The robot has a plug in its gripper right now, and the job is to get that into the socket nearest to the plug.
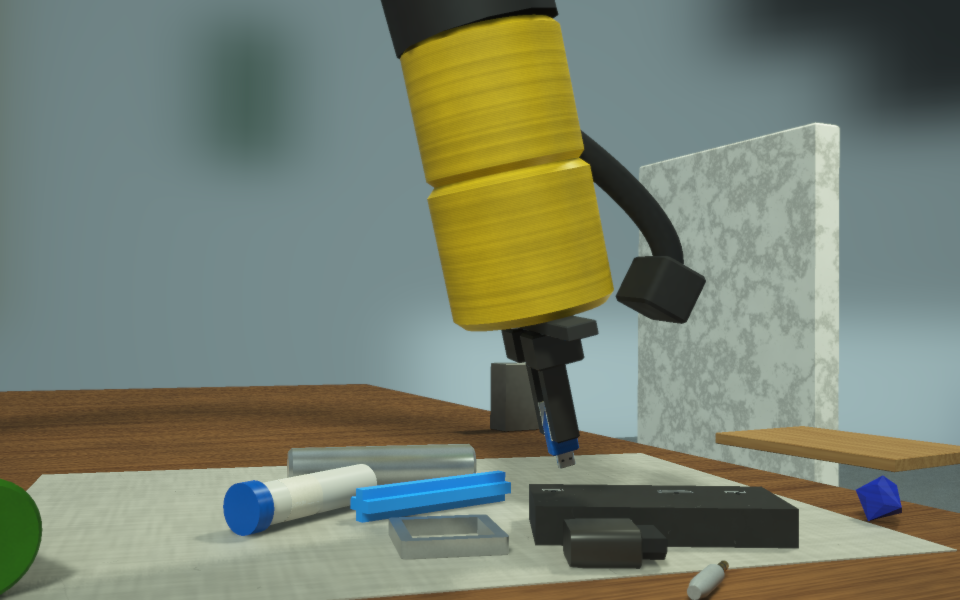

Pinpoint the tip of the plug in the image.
[567, 466]

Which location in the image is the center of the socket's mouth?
[552, 490]

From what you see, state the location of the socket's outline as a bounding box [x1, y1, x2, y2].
[543, 489, 562, 490]

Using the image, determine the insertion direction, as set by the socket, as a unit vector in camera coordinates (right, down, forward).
[-0.01, 1.00, -0.02]

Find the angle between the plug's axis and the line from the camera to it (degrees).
73

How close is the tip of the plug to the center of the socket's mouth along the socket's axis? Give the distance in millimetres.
11.0 mm

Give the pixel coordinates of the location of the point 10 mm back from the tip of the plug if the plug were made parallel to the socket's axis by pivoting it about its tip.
[567, 443]

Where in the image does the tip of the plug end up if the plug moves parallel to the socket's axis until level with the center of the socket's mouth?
[566, 490]

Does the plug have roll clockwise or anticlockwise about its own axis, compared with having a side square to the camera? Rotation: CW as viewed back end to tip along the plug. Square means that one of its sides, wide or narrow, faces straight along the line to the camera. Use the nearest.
anticlockwise

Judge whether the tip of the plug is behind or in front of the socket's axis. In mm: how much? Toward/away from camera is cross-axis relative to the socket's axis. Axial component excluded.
Unclear from this view: somewhere between 7.0 mm in front and 4.0 mm behind. I'd look again from closer, or from another side.

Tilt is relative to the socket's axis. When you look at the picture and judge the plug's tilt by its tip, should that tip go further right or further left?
The tip should go further left.

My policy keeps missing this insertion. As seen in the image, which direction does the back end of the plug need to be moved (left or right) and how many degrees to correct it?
Right, 12 degrees

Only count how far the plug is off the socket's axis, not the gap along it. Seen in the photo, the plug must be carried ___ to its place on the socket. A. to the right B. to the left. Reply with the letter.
B

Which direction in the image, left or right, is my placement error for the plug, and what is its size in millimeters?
Right, 6.3 mm

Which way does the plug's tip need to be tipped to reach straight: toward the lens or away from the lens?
Toward the lens, by 9°.

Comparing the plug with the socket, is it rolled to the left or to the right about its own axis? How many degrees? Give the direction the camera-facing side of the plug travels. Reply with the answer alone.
15° right

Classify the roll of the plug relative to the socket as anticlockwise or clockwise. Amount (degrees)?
15° anticlockwise
